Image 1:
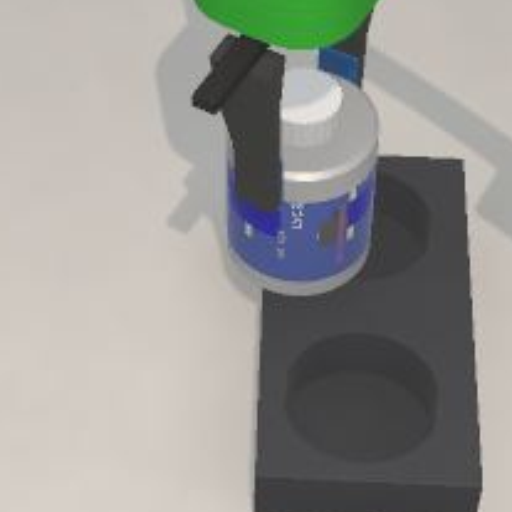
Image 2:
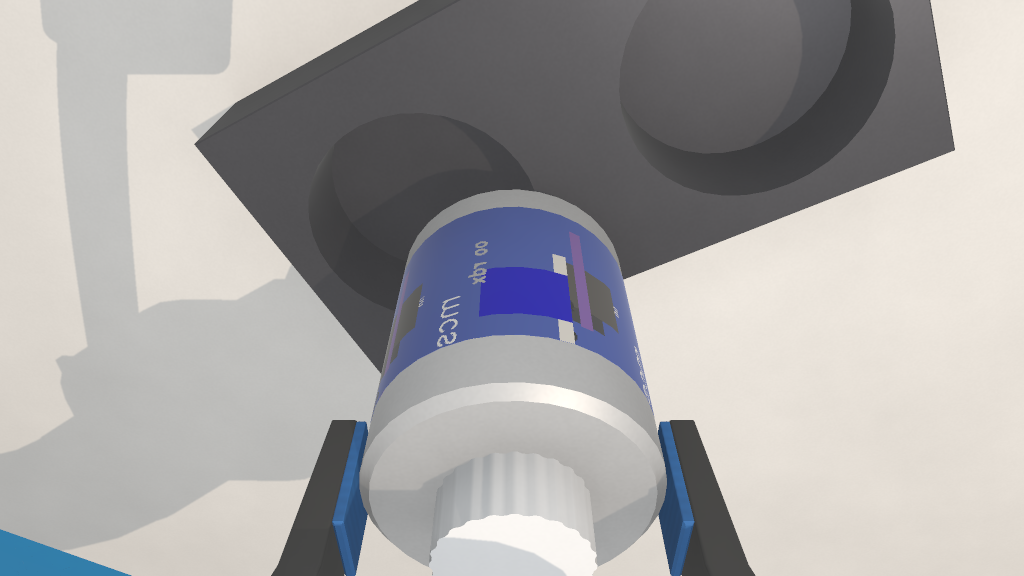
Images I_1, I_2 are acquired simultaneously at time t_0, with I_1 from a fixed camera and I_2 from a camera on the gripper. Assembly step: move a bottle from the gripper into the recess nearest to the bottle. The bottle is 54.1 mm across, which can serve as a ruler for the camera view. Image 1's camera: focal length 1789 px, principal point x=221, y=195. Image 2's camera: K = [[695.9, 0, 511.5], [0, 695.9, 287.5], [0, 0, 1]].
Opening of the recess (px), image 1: x=360, y=223
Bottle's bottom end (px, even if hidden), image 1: x=298, y=242
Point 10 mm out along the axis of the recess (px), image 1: x=362, y=205
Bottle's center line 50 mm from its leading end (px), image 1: x=301, y=153
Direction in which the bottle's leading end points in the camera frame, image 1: [0.01, 0.66, 0.76]
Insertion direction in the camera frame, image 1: [-0.02, 0.67, 0.75]
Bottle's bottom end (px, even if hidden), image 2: x=512, y=281
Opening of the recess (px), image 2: x=424, y=224
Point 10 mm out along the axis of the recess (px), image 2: x=419, y=246
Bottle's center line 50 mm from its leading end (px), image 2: x=512, y=428
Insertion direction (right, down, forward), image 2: [0.03, -0.57, 0.82]
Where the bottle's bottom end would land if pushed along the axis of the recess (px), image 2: x=512, y=279
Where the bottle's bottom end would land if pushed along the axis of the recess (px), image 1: x=298, y=243

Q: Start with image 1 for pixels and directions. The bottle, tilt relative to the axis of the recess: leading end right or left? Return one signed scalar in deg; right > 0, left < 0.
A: 1

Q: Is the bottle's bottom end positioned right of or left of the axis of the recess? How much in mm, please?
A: Left, 22.8 mm

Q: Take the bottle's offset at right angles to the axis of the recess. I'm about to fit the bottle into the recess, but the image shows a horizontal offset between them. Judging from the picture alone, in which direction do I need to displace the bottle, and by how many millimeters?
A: Right, 22.8 mm.

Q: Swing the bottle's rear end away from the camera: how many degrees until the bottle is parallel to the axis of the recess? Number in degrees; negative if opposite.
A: 1

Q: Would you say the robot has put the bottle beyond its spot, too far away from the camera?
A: No

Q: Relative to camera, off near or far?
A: Near

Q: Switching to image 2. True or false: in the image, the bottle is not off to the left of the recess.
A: True

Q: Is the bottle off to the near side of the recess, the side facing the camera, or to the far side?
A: far

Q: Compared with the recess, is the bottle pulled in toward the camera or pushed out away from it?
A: Pushed out
